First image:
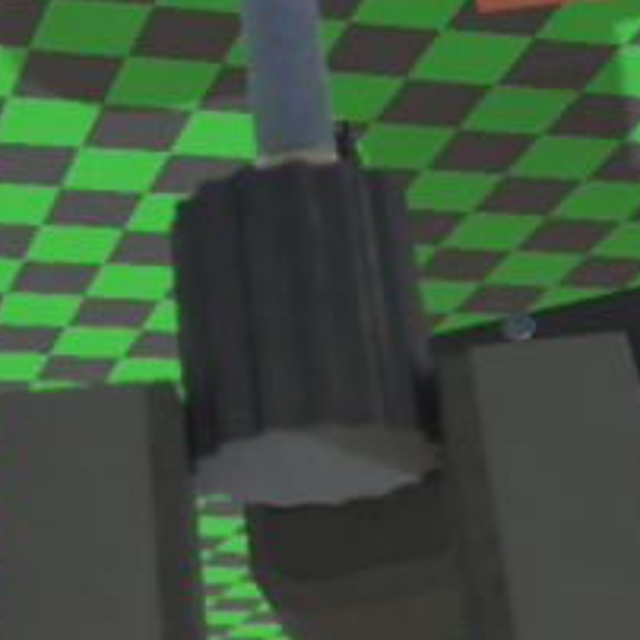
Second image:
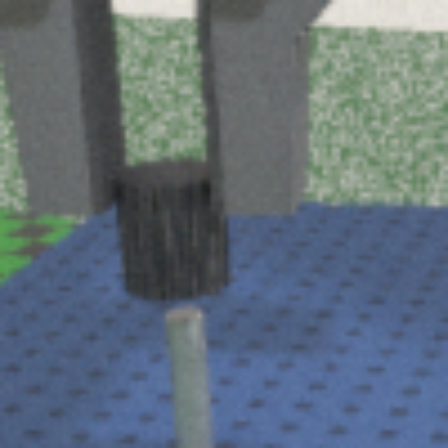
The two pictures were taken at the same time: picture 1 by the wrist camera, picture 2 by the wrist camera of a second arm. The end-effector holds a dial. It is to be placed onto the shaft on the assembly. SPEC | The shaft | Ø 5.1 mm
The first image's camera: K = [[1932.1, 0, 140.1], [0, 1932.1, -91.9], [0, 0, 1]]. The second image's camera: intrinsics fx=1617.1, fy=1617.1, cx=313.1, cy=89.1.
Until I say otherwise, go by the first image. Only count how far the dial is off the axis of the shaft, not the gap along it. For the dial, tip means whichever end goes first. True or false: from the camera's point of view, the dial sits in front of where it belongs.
True

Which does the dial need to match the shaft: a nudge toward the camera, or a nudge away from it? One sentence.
It needs a nudge away from the camera.

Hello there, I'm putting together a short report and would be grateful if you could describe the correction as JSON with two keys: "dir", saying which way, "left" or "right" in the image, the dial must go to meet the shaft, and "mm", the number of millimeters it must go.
{"dir": "right", "mm": 0.9}
